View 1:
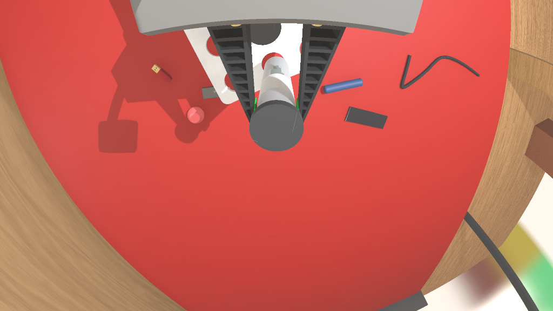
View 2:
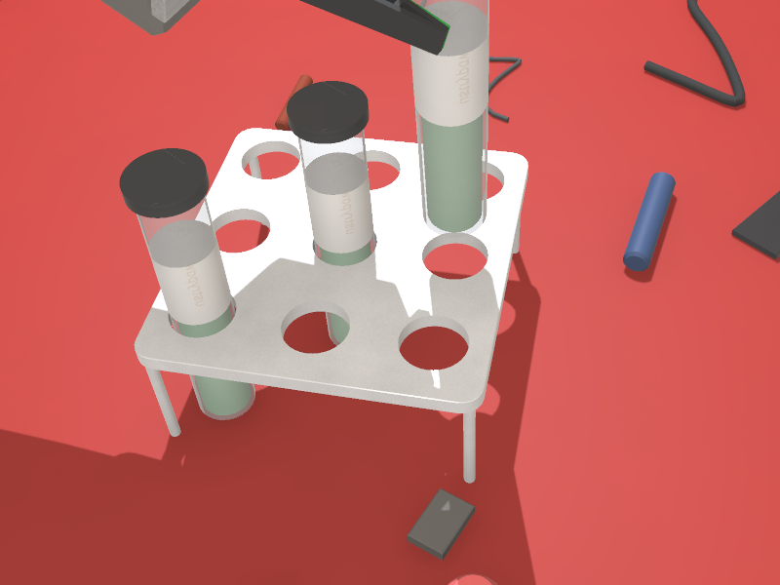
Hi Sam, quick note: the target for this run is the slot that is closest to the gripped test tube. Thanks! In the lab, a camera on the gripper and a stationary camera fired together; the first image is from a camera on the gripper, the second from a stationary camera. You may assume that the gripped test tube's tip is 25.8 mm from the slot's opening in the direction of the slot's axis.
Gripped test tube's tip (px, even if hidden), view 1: (276, 67)
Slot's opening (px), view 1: (273, 63)
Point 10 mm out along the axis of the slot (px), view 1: (274, 65)
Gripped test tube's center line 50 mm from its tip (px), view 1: (276, 81)
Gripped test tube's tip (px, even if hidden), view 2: (454, 213)
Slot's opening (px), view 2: (455, 255)
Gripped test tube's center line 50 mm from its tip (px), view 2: (452, 133)
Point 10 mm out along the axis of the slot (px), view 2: (454, 239)
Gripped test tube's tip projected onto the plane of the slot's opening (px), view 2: (455, 255)
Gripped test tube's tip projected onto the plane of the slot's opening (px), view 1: (273, 64)
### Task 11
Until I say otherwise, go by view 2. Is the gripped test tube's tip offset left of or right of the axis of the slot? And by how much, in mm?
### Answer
0 mm
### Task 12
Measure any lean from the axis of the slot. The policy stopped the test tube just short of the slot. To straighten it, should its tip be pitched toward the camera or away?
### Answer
Its tip should be pitched toward the camera.
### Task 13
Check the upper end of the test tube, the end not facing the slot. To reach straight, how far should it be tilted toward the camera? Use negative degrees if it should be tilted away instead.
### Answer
-9°
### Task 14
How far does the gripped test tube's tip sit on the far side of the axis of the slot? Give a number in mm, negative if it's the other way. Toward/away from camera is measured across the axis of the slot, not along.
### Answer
0
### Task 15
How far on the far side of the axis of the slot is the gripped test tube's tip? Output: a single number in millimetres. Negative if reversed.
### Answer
0
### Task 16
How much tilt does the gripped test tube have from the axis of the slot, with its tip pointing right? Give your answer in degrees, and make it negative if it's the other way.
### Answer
0
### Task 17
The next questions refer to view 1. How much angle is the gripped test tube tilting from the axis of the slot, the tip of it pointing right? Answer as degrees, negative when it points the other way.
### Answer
8
